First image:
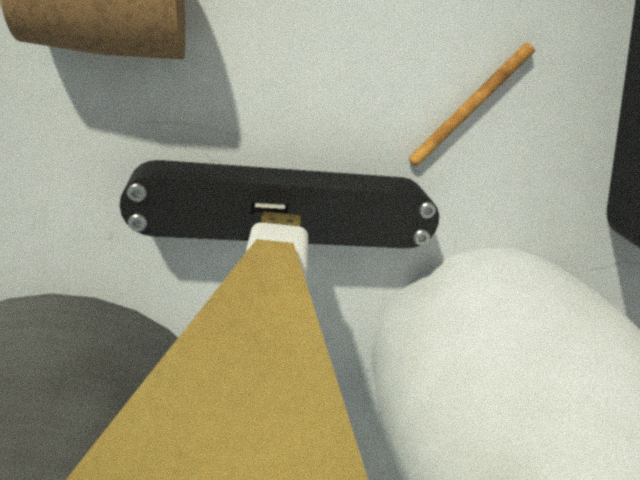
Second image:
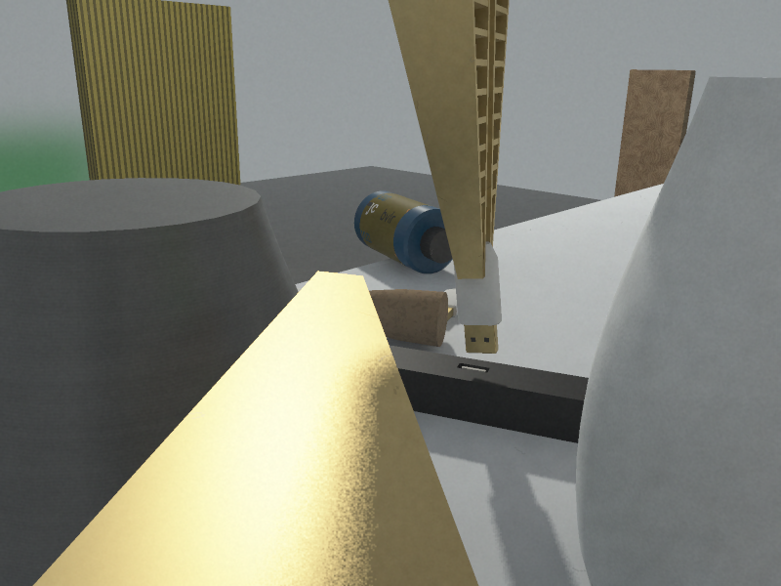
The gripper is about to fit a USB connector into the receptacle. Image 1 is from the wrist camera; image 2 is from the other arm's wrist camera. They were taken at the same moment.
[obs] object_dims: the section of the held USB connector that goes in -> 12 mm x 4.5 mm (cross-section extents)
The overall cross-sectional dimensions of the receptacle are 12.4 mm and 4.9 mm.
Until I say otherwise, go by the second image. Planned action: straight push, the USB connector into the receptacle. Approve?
Not yet. Swing the USB connector's tail end 7 degrees right, pivoting on its leading end. Move the USB connector 0.3 cm left and 0.1 cm away from the camera. Then push it straight in.
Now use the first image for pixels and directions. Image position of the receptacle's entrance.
x=270, y=209
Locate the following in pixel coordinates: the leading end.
x=281, y=219
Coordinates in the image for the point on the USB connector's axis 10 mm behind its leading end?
x=279, y=232
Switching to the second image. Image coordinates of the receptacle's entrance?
x=473, y=367
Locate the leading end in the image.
x=482, y=351
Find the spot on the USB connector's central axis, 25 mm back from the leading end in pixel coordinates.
x=477, y=289
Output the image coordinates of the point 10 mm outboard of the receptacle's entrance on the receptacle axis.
x=474, y=344
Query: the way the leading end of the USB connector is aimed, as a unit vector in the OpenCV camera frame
[0.11, 0.96, 0.27]
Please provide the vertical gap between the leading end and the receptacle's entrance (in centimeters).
0.8 cm
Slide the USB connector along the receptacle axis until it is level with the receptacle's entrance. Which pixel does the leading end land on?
x=481, y=369
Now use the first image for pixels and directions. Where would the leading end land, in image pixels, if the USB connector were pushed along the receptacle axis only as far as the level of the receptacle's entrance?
x=279, y=210
